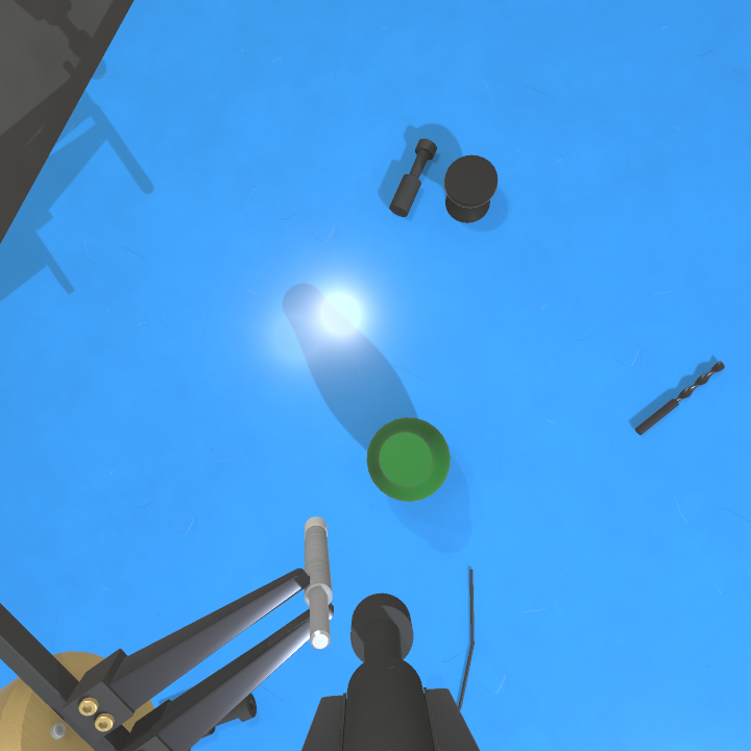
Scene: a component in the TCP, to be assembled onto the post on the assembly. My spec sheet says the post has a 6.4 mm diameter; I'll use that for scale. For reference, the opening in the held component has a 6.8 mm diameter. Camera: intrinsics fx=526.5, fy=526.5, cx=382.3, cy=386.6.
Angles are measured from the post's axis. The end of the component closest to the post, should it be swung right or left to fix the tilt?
It should be swung left.
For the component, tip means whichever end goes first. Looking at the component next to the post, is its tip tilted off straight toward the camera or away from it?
Its tip is tilted off away from the camera.
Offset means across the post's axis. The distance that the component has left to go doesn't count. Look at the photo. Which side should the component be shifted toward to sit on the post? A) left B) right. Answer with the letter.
A
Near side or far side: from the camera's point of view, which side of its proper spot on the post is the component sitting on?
Near side
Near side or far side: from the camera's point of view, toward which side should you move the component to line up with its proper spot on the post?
Far side
